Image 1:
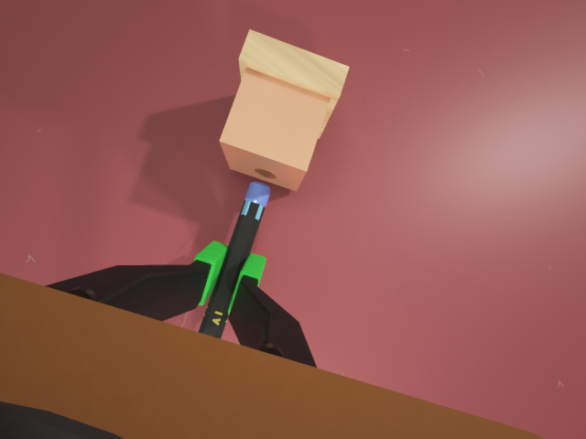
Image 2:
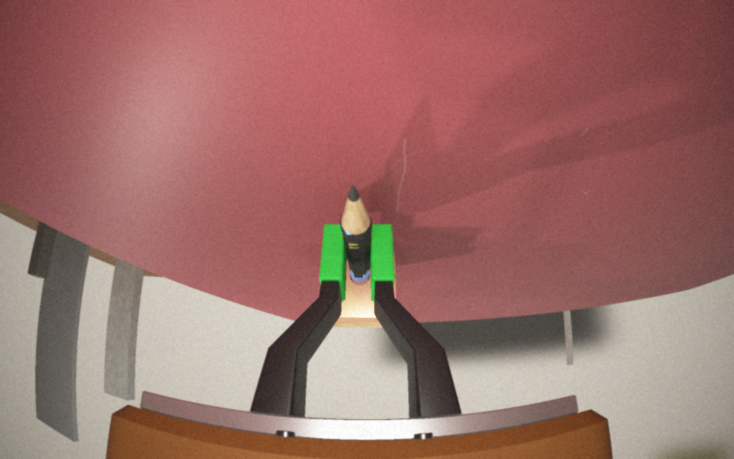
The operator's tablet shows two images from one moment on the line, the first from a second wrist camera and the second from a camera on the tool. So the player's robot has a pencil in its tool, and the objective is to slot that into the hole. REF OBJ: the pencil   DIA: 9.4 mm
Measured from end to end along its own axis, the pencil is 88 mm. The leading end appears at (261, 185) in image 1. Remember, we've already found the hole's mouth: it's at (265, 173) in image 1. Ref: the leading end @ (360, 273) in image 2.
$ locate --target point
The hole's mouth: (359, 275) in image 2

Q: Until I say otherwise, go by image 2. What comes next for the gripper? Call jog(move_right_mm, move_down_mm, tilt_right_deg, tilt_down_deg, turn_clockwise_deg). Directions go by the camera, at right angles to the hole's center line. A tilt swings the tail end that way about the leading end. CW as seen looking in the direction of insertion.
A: jog(-0.2, 0.0, 0, 0, 0)
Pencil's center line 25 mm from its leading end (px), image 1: (242, 240)
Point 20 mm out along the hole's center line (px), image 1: (250, 217)
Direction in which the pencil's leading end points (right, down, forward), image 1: [0.31, -0.94, 0.11]
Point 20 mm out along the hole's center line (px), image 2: (359, 265)
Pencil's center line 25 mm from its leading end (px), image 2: (359, 259)
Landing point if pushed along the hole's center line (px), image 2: (360, 275)
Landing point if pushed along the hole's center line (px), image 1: (265, 173)
